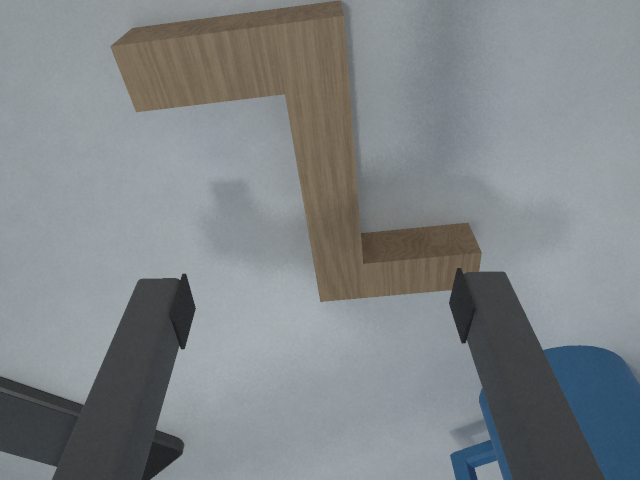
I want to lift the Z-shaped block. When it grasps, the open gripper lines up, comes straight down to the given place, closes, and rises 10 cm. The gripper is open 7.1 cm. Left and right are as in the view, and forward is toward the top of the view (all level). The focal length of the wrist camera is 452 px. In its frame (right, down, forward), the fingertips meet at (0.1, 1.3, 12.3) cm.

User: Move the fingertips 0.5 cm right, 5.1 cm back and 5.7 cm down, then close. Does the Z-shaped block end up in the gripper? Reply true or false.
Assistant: false

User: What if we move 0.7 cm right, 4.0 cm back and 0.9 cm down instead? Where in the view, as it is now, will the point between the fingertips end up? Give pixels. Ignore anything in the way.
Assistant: (341, 353)

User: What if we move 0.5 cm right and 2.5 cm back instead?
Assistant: (339, 346)

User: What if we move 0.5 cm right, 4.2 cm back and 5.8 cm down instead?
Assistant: (331, 262)

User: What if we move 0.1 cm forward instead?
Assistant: (321, 286)

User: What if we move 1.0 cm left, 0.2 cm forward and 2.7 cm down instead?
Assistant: (290, 223)

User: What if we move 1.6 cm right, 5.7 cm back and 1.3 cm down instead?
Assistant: (364, 371)

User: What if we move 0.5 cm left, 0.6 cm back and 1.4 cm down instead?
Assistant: (305, 269)

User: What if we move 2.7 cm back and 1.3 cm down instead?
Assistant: (321, 318)
